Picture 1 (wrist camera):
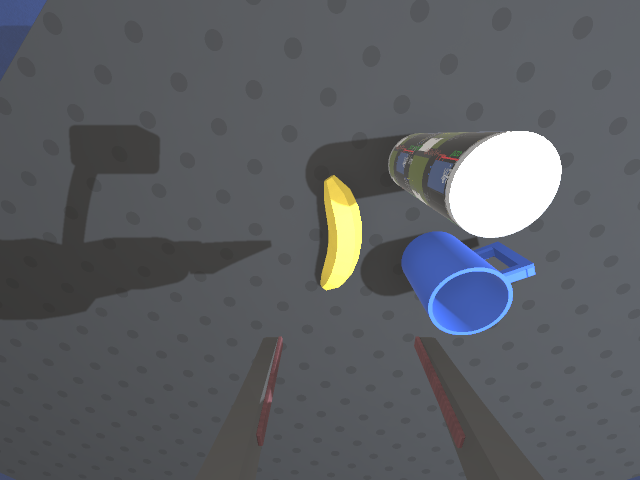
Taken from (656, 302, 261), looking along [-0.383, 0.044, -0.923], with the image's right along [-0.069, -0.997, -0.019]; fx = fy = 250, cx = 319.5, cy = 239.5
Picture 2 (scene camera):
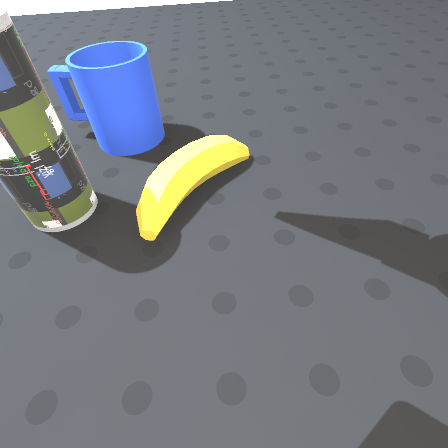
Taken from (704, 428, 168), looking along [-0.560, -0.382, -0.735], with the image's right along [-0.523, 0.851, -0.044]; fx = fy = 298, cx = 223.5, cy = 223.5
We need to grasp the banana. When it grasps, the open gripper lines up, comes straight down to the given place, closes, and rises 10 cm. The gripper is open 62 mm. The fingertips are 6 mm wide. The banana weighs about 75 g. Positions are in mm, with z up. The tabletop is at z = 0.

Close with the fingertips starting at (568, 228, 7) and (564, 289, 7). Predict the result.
A finger hits the banana on the way in.
